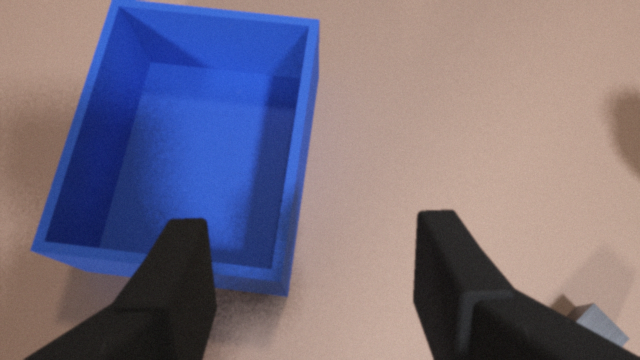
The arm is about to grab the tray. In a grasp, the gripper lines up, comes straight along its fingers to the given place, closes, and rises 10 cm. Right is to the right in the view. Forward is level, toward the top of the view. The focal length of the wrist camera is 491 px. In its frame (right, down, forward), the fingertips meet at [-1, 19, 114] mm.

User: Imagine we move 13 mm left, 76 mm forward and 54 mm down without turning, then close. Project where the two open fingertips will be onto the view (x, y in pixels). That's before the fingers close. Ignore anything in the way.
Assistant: [221, 93] and [342, 90]

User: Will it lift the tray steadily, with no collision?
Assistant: No.
